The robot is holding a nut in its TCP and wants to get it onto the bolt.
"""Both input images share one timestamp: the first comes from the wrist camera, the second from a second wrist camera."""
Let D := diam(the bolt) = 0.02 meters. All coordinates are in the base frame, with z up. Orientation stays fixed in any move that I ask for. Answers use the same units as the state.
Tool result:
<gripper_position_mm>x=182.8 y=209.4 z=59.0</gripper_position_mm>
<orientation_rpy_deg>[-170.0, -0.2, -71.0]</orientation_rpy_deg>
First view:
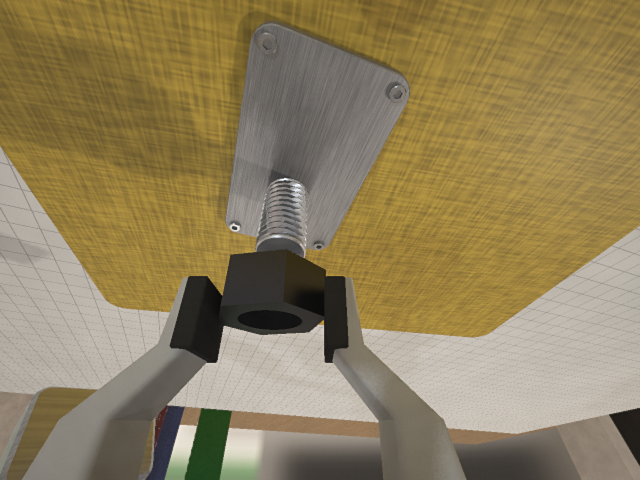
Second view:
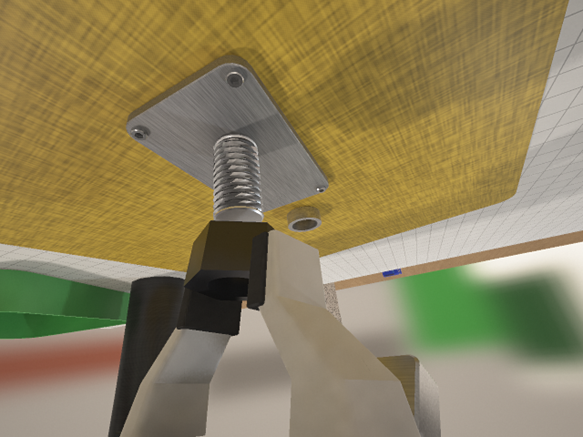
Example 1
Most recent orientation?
[-170.0, -0.2, -71.0]
